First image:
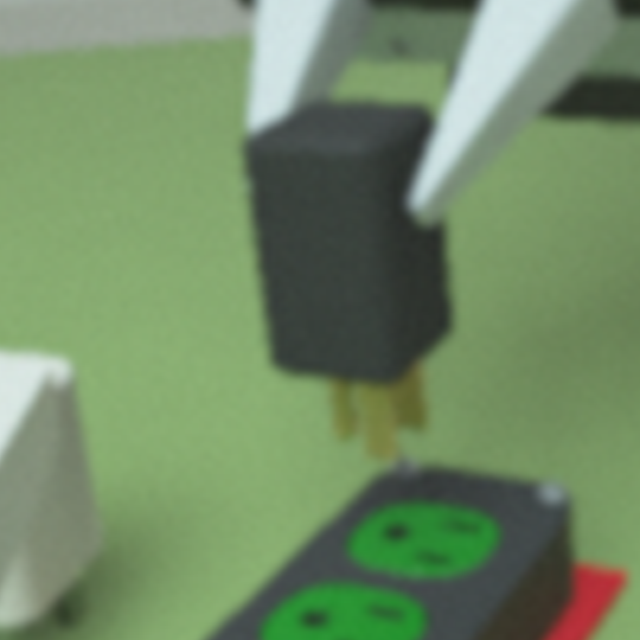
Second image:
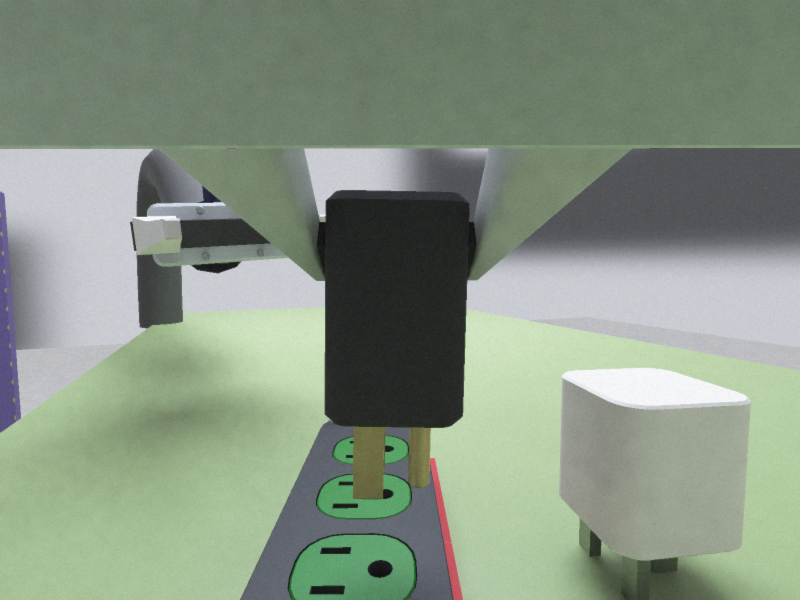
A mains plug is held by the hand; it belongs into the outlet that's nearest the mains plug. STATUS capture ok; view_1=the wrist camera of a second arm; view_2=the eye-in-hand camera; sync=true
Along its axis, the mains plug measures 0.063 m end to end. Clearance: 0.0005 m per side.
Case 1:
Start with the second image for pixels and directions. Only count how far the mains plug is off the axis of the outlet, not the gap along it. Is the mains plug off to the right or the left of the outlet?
It's off to the right.
